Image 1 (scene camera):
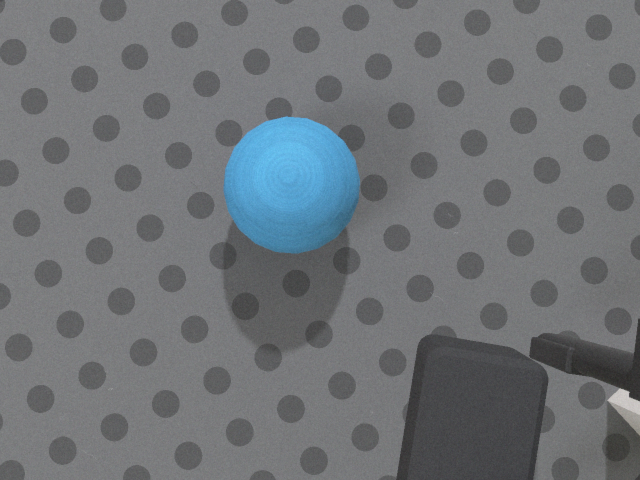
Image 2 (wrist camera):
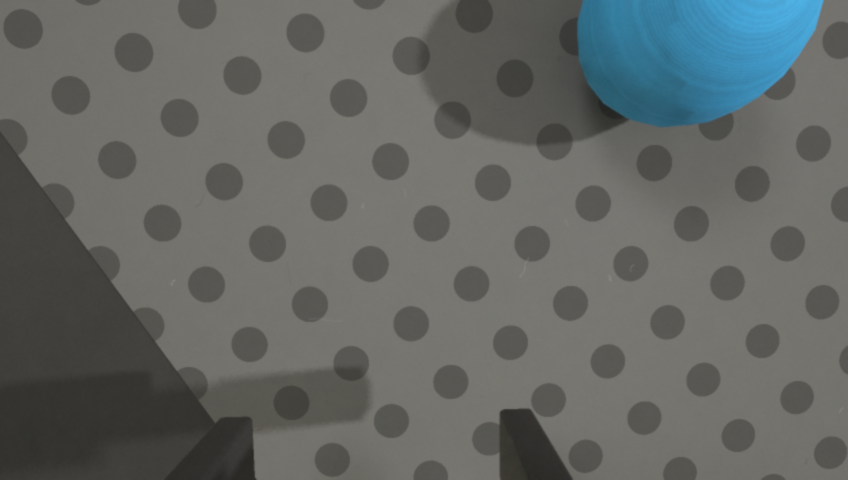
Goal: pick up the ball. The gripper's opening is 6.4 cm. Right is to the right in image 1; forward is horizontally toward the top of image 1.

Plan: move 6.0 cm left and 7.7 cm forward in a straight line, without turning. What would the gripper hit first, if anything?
Nothing
